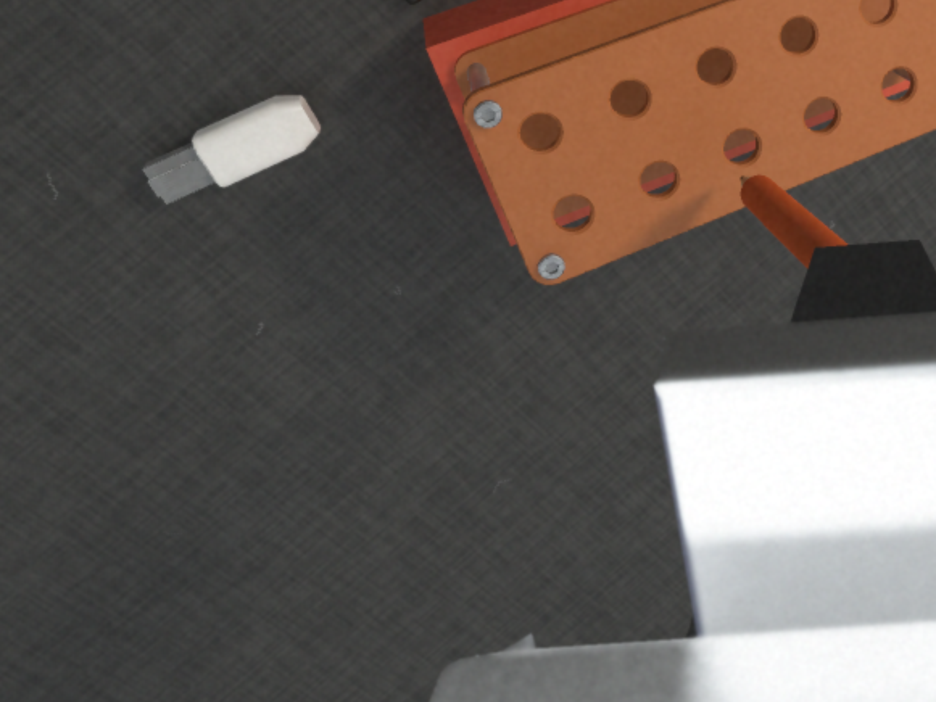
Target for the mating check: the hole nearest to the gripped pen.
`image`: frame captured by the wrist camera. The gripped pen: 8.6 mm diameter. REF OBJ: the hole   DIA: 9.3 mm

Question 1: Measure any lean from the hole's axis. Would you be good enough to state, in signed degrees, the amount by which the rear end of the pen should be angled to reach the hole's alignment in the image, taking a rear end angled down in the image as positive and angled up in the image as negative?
+6°
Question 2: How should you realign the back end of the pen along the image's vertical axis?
Tilt it down
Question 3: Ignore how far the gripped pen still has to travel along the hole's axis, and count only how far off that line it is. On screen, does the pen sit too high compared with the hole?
No
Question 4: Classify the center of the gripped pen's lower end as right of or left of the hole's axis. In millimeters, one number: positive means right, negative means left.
-3
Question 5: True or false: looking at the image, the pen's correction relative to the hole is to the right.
True
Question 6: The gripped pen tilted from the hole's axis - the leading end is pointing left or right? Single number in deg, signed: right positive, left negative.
2
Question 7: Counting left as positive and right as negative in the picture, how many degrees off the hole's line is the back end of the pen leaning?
2°
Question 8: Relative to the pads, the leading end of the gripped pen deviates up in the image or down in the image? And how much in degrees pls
9° down
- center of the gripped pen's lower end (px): (742, 177)
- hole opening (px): (742, 148)
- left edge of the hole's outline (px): (724, 150)
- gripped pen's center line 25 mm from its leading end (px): (768, 202)
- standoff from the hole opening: 9 mm
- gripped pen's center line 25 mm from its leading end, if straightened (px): (772, 212)
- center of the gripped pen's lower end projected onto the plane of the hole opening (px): (732, 166)
